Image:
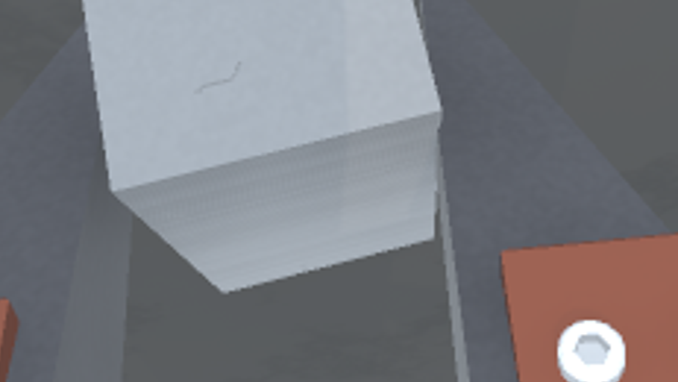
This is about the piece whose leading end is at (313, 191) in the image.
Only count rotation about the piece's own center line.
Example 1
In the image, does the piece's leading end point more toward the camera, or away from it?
away

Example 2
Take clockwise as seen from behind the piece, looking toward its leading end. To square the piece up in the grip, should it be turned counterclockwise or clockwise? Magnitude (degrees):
clockwise, 9°

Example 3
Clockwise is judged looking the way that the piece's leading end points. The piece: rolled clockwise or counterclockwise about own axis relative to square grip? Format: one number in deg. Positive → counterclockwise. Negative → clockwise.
9

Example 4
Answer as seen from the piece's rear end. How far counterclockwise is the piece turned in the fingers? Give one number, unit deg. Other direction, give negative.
9
